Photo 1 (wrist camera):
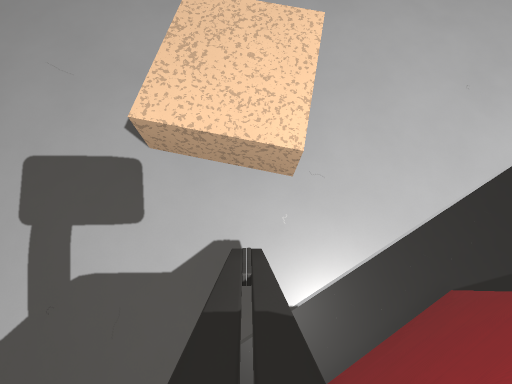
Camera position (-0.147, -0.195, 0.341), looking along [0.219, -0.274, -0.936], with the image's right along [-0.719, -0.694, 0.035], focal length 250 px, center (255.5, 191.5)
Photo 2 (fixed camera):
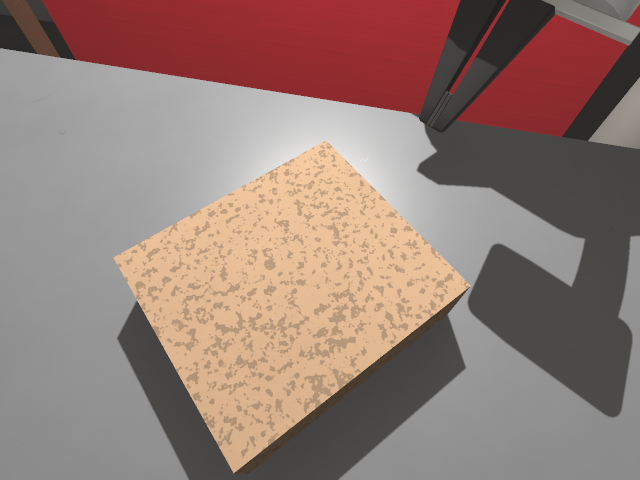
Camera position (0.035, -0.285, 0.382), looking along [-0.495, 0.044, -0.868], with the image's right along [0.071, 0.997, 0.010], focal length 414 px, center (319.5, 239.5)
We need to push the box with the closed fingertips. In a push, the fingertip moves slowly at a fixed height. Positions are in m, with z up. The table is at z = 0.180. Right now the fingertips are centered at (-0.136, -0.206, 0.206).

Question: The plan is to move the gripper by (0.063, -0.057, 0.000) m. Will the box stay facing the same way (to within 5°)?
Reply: Yes

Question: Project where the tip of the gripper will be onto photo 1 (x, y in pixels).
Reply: (239, 118)

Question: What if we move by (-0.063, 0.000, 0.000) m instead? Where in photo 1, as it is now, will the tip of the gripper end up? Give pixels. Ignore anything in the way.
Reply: (341, 348)
